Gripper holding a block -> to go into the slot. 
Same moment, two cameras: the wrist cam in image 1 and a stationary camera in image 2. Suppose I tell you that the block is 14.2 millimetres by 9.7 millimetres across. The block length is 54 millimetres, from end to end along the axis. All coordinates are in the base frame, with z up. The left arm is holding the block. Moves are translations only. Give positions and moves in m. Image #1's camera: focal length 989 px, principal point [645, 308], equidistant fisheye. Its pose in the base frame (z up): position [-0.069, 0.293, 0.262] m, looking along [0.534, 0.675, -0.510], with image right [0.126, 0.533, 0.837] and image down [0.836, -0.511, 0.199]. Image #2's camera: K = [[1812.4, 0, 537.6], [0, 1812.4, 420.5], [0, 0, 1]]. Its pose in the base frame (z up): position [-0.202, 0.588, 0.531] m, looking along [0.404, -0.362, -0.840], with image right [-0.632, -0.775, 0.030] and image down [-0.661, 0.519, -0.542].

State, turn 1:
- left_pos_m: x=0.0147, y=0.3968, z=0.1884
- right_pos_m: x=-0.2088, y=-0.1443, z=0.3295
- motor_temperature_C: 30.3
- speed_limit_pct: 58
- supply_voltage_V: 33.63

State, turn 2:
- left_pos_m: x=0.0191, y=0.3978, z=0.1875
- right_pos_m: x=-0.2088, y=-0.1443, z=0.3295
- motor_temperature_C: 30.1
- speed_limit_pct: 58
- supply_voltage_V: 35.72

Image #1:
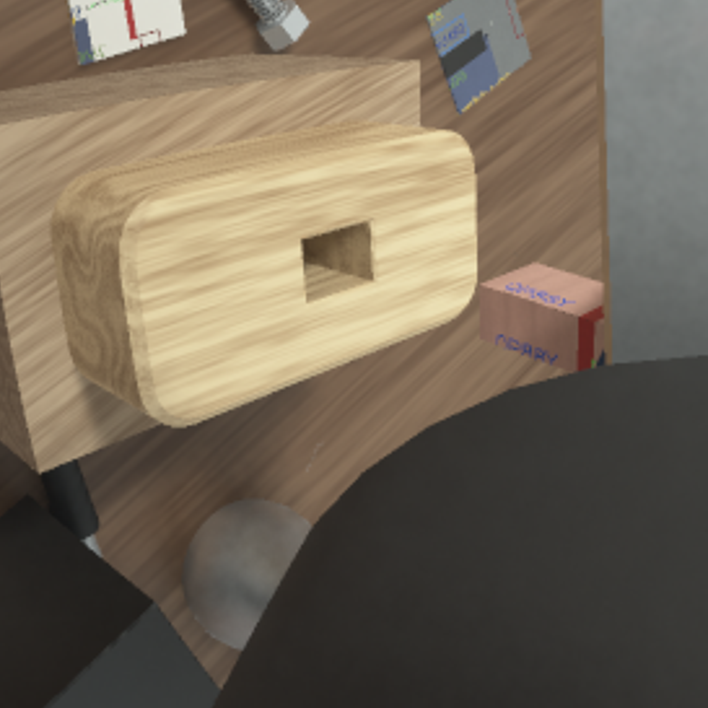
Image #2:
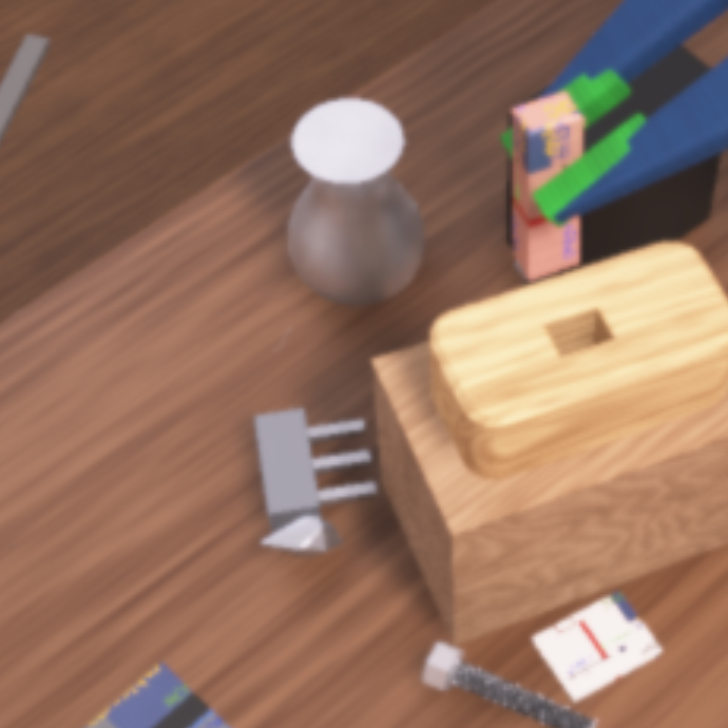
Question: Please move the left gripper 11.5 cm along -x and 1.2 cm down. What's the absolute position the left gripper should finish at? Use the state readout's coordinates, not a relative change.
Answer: x=-0.0959, y=0.3978, z=0.1755

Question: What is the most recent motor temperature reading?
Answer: 30.1 C
